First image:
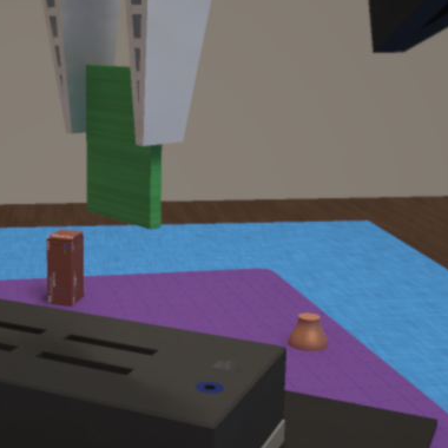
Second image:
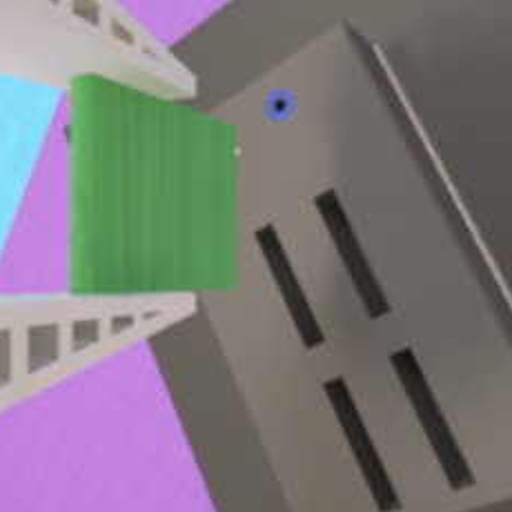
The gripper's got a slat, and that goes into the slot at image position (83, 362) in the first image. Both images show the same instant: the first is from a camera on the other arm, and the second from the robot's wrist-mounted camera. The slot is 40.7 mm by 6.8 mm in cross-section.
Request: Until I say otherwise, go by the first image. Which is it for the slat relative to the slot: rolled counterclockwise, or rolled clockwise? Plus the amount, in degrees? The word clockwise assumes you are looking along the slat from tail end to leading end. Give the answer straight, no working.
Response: 26° clockwise
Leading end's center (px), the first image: [122, 219]
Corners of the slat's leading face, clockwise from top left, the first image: [86, 210], [97, 209], [160, 227], [150, 229]
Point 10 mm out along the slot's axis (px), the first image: [82, 338]
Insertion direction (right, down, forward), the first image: [0.01, 0.97, 0.24]
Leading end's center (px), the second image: [227, 208]
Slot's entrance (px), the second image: [351, 253]
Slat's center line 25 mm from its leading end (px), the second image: [172, 199]
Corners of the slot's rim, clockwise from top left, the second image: [312, 198], [332, 188], [391, 310], [371, 319]
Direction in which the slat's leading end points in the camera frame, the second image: [0.52, 0.00, 0.85]
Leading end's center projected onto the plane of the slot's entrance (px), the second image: [314, 221]
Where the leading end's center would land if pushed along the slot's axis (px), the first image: [122, 363]
